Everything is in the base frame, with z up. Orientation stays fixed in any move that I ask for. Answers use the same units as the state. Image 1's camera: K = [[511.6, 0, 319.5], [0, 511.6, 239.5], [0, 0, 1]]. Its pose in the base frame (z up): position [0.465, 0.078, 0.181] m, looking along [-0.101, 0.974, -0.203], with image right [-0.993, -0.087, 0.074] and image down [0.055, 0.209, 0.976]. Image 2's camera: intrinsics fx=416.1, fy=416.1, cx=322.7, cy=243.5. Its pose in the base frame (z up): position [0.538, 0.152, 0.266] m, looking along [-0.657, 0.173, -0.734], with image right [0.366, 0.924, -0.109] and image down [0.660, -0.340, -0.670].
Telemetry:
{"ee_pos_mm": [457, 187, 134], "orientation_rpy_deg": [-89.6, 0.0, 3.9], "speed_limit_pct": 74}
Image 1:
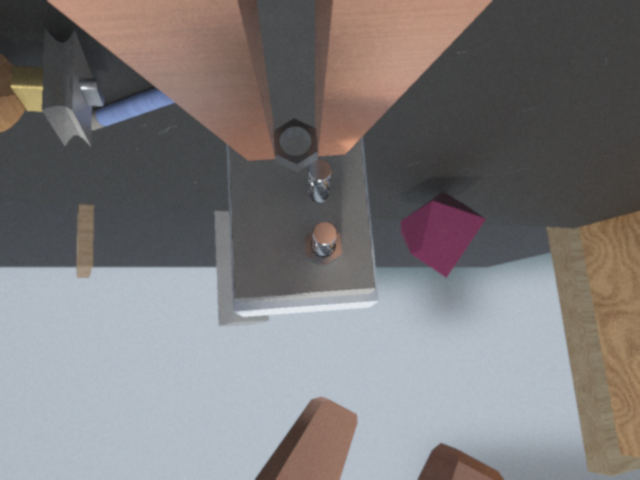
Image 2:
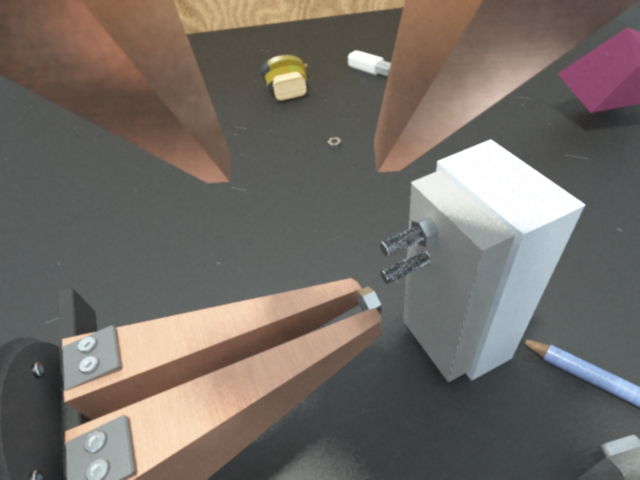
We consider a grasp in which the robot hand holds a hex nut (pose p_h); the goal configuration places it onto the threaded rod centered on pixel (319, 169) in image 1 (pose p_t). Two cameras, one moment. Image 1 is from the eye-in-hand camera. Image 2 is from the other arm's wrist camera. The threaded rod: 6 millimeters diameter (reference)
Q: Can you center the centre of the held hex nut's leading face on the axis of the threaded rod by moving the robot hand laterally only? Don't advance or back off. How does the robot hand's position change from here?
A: [-5, 0, 3]
